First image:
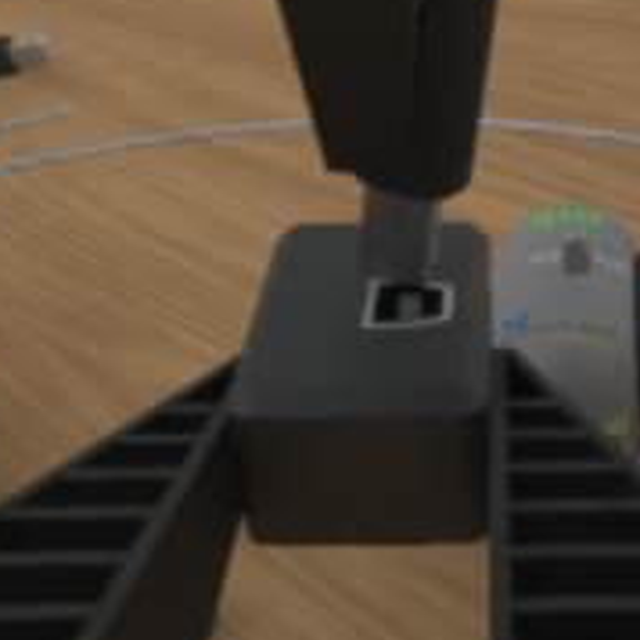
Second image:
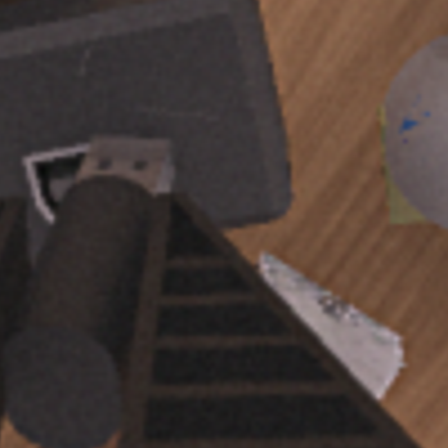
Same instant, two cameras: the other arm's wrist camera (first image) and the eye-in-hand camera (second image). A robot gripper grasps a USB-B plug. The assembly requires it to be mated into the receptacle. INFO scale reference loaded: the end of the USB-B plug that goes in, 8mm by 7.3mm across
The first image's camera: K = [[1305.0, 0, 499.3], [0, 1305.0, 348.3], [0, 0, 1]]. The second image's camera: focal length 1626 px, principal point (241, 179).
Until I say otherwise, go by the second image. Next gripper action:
Swing the USB-B plug's back end 4 degrees right and 12 degrees towards the camera, pivoting on its tip. Turn it 10 degrees counterclockwise, as seen from its back end. Move the USB-B plug 5 mm left and 4 mm away from the camera. Then push it straight in.
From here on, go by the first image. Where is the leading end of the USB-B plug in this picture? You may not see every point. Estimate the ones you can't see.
(398, 262)
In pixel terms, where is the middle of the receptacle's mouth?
(409, 303)
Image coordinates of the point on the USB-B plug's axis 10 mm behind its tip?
(406, 187)
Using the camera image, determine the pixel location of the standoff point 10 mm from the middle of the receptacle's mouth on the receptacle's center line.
(404, 219)
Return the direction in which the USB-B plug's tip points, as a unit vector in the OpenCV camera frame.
[-0.14, 0.75, 0.65]
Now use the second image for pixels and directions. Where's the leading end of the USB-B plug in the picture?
(135, 167)
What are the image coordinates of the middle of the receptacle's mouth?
(80, 188)
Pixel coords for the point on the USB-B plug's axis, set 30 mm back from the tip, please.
(75, 344)
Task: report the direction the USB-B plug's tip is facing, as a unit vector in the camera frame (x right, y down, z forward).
[0.11, -0.51, 0.85]
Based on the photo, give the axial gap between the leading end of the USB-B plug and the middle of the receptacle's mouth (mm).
1 mm
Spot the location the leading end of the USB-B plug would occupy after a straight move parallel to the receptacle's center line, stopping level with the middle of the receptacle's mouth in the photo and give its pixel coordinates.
(136, 162)
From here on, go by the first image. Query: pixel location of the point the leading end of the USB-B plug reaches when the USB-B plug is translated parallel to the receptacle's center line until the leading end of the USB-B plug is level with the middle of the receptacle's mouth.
(398, 274)
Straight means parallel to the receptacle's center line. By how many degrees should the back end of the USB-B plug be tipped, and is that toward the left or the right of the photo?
8°, toward the left.
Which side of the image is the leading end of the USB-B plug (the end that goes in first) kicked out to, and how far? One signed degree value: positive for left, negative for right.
8°
